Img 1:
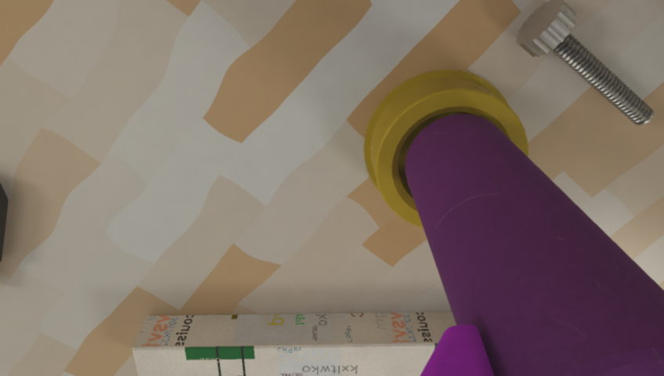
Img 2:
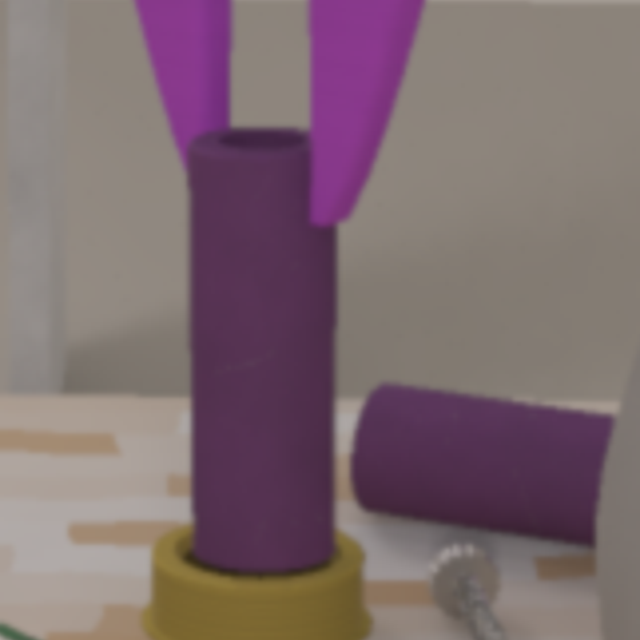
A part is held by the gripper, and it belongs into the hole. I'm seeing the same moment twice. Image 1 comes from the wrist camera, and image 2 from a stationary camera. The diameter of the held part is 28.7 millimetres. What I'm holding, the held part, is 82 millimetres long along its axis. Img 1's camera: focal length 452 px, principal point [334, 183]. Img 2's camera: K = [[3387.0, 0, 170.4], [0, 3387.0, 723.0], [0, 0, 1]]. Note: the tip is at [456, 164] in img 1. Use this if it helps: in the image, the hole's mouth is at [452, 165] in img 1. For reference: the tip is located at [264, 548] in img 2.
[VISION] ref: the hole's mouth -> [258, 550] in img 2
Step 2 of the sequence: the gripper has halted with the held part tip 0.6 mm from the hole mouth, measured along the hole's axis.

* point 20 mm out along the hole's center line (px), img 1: [474, 198]
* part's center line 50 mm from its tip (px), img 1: [526, 275]
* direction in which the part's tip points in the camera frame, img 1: [0.00, -0.43, 0.90]
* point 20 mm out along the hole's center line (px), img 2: [260, 454]
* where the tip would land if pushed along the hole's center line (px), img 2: [264, 551]
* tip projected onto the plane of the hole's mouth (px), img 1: [456, 163]
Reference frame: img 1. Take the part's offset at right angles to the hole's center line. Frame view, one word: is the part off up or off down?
up
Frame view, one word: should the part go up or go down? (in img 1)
down
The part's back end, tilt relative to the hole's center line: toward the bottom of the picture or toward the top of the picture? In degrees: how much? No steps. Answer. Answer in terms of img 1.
0 degrees
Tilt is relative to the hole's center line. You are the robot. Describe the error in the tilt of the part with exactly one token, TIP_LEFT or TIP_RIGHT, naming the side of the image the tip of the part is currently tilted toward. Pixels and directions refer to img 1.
TIP_RIGHT
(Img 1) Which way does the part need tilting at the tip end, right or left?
Left
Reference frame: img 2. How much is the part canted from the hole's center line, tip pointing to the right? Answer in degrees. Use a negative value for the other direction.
1
